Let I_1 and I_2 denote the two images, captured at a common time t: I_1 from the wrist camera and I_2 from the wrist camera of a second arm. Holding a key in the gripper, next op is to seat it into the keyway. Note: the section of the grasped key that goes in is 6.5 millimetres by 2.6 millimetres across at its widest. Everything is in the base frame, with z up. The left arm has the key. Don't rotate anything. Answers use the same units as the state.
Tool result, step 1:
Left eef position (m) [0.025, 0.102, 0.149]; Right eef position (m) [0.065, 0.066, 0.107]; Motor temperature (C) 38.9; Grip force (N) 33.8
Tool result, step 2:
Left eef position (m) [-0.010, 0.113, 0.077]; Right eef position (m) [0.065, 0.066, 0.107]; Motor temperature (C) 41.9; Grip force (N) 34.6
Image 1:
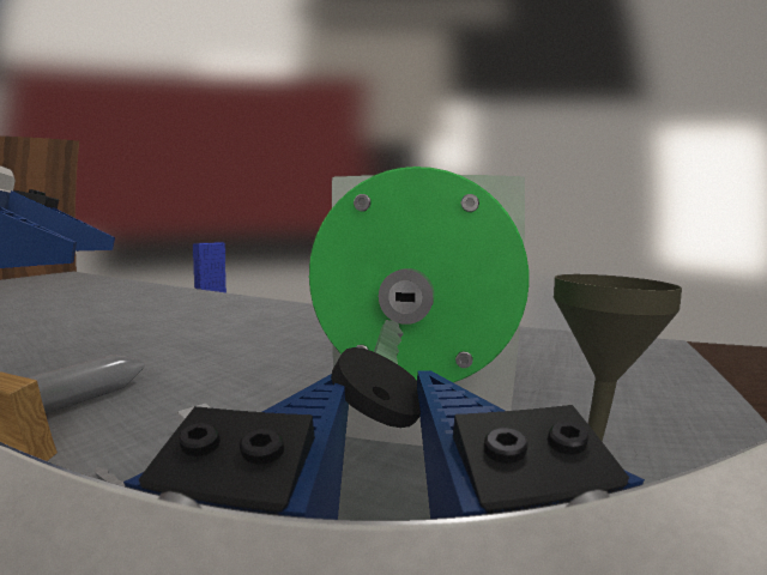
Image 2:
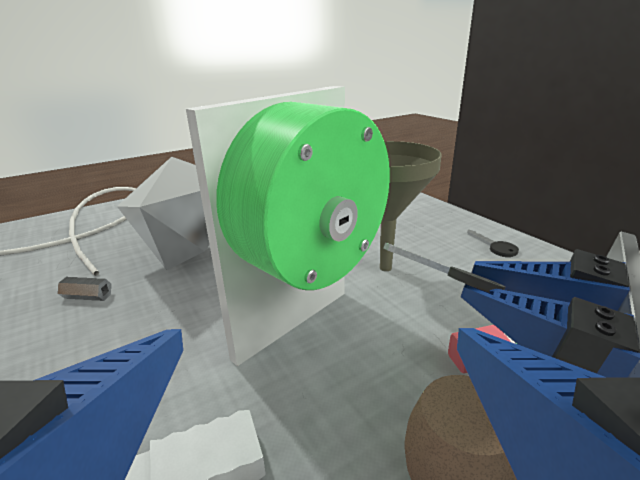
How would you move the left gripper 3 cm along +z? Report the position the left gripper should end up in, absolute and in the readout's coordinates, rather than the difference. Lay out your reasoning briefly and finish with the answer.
Now at [-0.010, 0.113, 0.077]
Move by [0.000, 0.000, 0.030]
x: -0.010 + 0.000 = -0.010
y: 0.113 + 0.000 = 0.113
z: 0.077 + 0.030 = 0.107
So: [-0.010, 0.113, 0.107]
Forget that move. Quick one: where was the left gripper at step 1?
[0.025, 0.102, 0.149]
